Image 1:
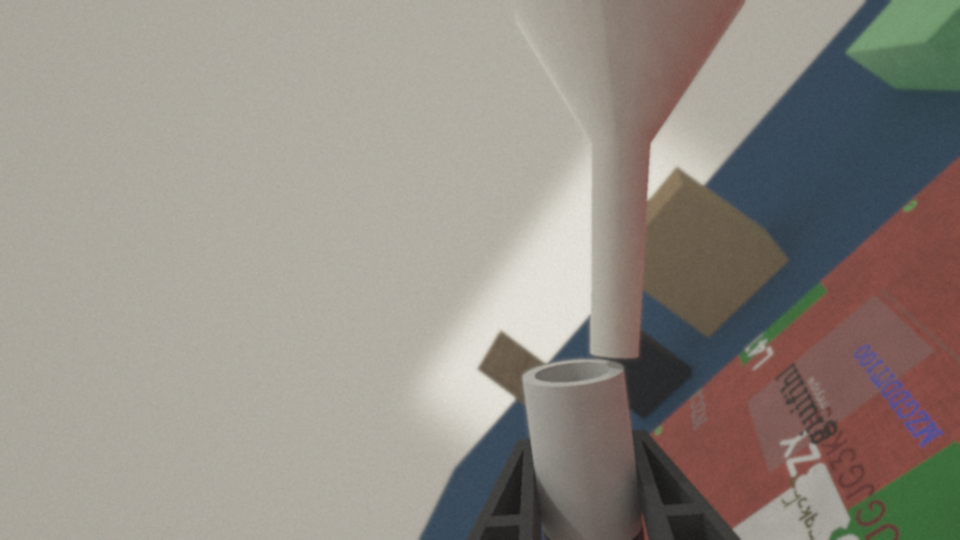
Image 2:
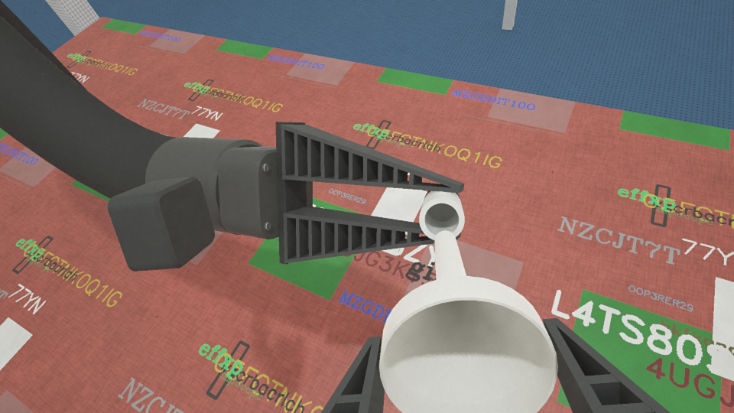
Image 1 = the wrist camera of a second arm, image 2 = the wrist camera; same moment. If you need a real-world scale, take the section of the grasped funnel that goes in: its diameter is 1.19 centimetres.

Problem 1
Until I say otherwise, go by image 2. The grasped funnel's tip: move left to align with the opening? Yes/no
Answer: yes
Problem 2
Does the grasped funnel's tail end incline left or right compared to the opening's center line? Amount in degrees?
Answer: right, 3.9°
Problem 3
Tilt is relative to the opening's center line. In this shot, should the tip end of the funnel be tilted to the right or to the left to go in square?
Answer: It should be tilted to the right.
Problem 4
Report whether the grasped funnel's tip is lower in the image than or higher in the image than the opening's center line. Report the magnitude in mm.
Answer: lower, 8.9 mm
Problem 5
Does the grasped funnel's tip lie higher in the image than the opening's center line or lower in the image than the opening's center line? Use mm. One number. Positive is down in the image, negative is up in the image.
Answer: 8.9
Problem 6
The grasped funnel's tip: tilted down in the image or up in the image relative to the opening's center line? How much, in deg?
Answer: up, 9.4°
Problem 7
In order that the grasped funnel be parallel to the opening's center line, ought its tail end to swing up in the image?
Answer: yes
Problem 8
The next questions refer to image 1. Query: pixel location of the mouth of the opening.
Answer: [572, 371]
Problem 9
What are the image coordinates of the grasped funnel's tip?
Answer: [614, 354]
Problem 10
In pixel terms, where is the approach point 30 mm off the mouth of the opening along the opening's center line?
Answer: [552, 225]
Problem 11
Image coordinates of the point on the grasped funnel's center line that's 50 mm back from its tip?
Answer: [621, 111]
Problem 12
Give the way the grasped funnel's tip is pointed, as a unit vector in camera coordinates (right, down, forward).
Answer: [-0.04, 1.00, -0.01]
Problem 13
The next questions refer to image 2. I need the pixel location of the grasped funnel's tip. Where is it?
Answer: [445, 240]
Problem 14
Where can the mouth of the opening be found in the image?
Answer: [441, 219]
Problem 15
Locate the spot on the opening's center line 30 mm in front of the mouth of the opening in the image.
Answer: [441, 237]
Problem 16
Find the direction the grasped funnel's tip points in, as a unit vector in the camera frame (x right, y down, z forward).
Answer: [0.10, -0.35, 0.93]
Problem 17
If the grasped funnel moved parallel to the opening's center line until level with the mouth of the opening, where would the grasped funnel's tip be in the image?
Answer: [445, 239]
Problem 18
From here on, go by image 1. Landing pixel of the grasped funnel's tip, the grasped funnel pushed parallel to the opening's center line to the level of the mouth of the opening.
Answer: [615, 364]
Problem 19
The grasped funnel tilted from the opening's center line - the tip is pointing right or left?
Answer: left
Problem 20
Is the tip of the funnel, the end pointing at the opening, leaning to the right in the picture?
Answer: No
